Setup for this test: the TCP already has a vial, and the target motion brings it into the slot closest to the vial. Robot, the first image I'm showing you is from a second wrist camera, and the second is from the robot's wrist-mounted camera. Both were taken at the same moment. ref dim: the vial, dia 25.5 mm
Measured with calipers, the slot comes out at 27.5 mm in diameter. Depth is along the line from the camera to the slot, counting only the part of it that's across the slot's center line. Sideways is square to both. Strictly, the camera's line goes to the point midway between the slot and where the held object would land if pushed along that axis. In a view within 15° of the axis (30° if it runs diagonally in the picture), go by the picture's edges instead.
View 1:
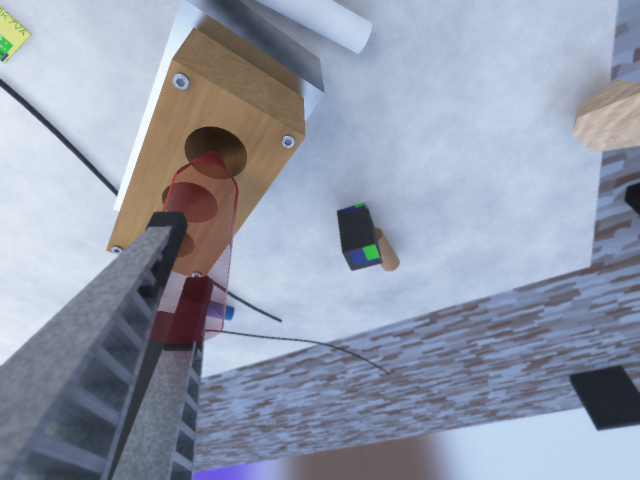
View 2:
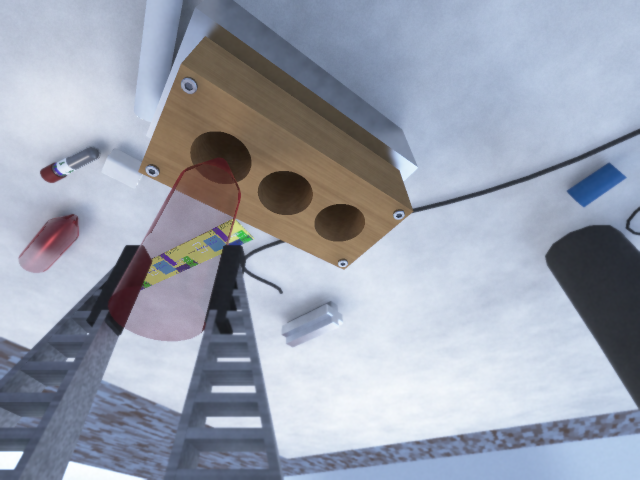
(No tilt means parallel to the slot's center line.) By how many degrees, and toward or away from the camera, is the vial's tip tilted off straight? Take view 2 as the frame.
2 degrees, away from the camera.
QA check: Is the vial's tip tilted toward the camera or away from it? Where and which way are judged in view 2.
The tip is tilted 2° away from the camera.
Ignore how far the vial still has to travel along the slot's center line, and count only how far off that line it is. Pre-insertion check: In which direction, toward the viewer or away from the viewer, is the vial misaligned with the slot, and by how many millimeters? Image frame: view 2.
Away from the viewer, 1.1 mm
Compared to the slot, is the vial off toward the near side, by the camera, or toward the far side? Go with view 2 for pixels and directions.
Toward the far side, 1.1 mm.
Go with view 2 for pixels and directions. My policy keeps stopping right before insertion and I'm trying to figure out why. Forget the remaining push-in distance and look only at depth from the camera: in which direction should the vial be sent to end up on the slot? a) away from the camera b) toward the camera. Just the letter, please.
b
